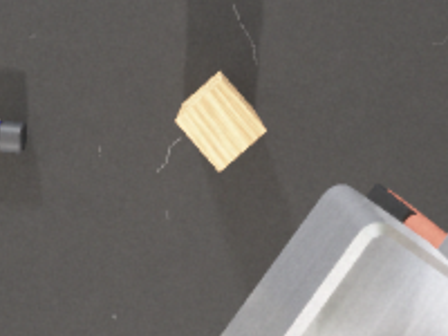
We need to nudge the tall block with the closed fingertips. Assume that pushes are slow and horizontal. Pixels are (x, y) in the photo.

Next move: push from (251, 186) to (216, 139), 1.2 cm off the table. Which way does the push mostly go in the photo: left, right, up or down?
up

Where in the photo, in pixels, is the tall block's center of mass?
(219, 115)

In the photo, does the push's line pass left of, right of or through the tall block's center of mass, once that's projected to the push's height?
Left of it

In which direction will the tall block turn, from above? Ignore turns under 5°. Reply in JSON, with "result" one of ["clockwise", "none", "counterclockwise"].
{"result": "clockwise"}
